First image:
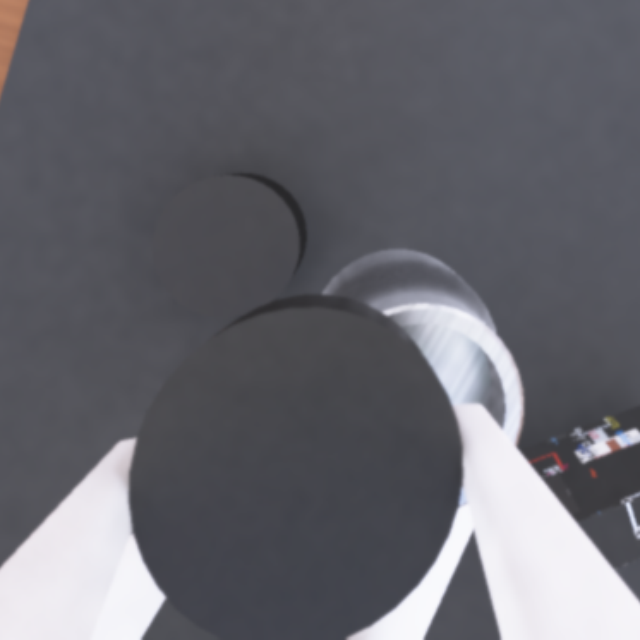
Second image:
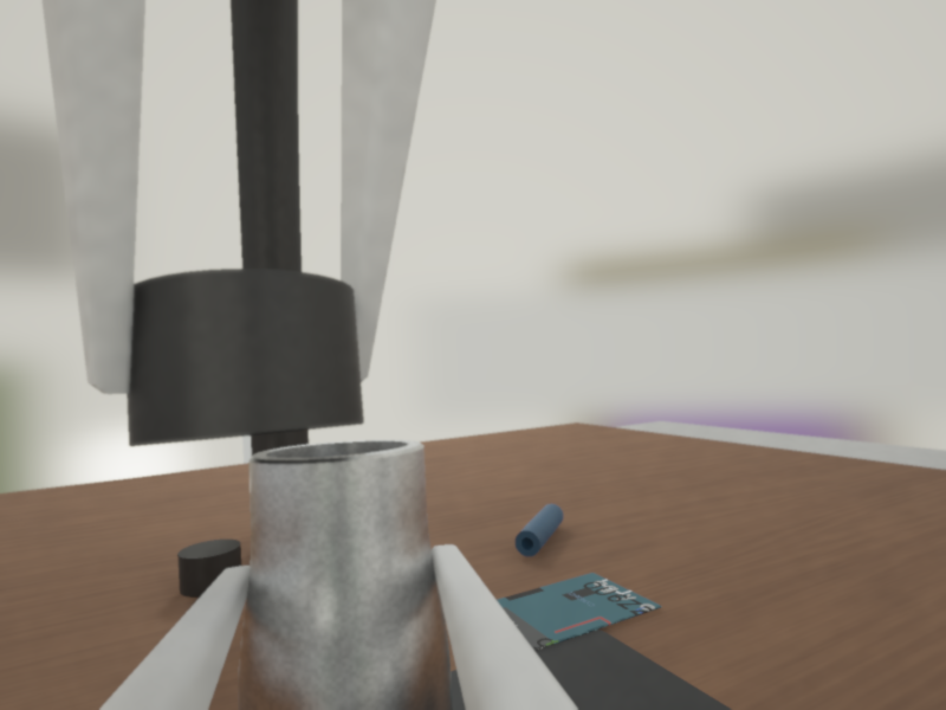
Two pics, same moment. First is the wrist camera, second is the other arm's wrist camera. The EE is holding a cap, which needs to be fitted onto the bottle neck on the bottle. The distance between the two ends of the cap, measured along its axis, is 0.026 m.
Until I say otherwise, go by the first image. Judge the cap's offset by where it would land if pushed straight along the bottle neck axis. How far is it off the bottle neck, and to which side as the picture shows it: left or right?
17 mm to the left
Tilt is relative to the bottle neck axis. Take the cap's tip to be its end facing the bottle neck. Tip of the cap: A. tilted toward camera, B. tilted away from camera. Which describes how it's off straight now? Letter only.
B
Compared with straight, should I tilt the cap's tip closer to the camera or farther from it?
Closer to the camera.
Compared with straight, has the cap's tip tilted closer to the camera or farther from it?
Farther from the camera.
